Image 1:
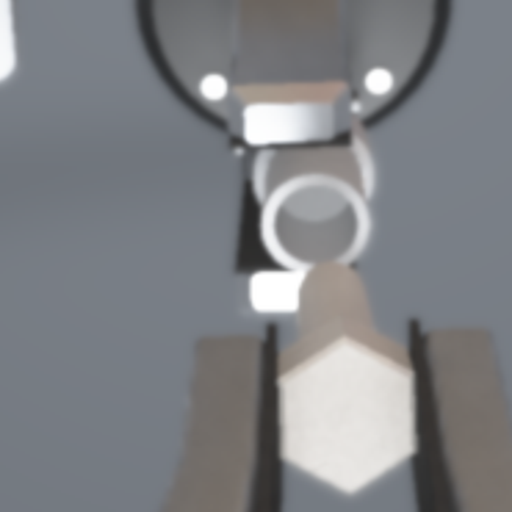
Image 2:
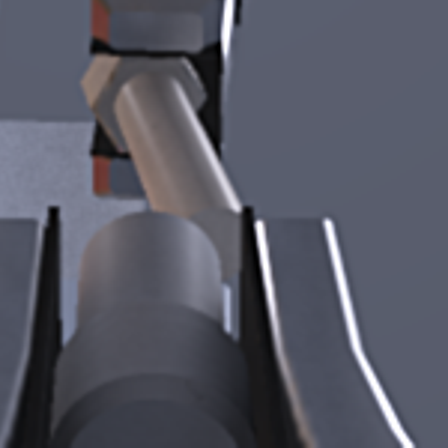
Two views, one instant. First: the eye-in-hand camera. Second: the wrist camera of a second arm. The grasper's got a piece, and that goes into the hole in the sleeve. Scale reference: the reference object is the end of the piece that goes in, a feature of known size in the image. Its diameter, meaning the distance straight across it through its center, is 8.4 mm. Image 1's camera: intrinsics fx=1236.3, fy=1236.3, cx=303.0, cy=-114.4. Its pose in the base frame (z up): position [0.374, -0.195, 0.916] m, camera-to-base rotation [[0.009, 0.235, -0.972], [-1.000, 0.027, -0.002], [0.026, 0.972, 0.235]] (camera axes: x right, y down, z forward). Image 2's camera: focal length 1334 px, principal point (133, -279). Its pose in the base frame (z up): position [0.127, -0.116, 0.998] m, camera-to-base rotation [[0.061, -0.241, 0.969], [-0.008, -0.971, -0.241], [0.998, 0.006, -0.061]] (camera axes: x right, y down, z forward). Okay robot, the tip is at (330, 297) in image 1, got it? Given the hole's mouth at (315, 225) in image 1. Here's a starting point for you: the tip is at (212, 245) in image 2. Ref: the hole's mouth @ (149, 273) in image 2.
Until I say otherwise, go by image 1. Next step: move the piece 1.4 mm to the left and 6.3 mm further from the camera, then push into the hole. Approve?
Not yet. That move goes the wrong way. Swing the piece's tail end 12 deg further from the camera, pivoting on its tip. Move the piece 1.4 mm to the left and 6.3 mm nearer to the camera. Then push it straight in.
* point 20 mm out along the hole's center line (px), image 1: (318, 307)
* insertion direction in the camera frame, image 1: [-0.01, -0.18, 0.98]
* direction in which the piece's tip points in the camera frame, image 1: [-0.02, 0.03, 1.00]
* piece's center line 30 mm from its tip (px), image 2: (147, 97)
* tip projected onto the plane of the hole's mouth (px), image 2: (216, 286)
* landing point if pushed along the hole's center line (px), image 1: (329, 272)
